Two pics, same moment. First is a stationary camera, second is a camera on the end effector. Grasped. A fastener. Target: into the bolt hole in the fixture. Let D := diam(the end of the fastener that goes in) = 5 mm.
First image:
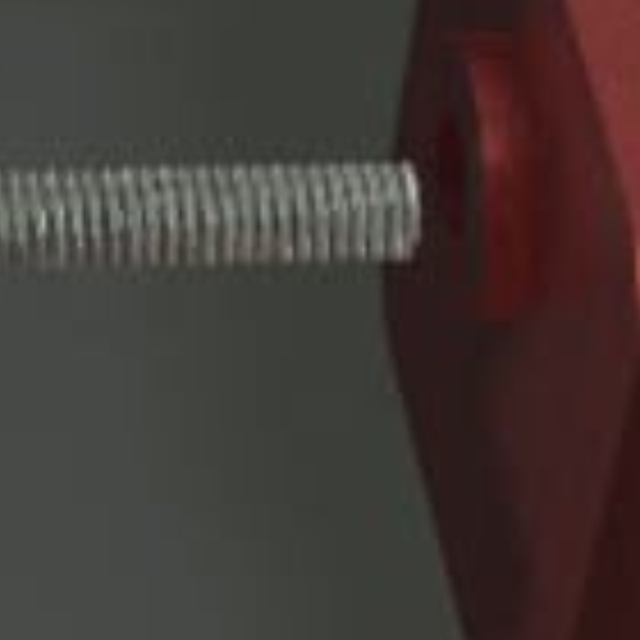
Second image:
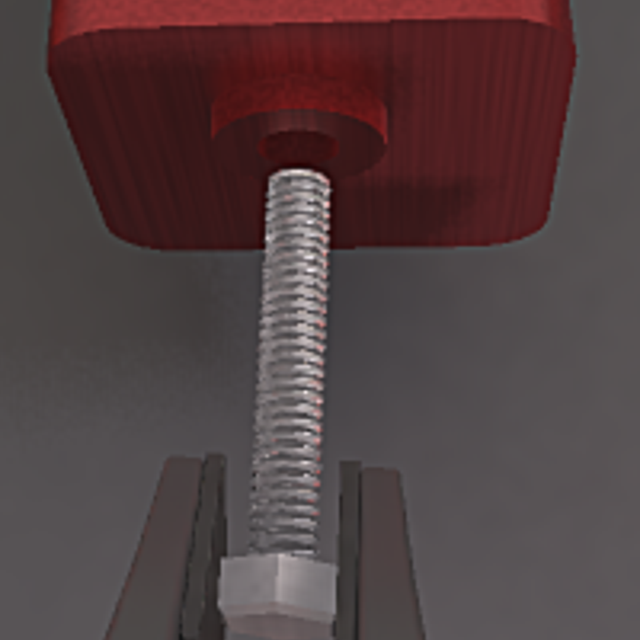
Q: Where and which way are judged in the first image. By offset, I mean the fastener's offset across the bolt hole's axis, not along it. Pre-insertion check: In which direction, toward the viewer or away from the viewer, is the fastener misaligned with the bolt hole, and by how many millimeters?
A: Away from the viewer, 1.7 mm
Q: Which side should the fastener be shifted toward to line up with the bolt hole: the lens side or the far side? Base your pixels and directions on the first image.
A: the lens side
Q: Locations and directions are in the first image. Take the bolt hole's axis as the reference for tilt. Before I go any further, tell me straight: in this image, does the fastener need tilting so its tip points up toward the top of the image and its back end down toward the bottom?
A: Yes
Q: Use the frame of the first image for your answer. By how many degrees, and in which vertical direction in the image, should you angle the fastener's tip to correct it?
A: 4° up
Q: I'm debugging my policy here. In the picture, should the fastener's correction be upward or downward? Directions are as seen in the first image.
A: Upward
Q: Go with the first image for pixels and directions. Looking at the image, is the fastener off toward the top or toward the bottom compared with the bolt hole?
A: It's off toward the bottom of the image.
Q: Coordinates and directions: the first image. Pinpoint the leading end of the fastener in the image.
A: (409, 212)
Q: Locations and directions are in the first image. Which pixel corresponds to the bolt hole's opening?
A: (451, 178)
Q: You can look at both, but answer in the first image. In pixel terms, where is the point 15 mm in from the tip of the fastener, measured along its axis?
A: (108, 217)
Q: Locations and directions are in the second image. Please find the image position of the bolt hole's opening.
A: (298, 148)
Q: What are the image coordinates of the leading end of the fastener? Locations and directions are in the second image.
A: (299, 182)
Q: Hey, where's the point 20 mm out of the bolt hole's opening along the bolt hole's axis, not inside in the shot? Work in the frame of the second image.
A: (301, 416)
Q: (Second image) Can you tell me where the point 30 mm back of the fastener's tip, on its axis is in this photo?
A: (279, 607)
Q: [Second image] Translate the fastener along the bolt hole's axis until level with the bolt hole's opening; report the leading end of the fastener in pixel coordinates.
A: (299, 159)
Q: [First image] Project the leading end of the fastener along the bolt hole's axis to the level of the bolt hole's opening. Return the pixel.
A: (446, 208)
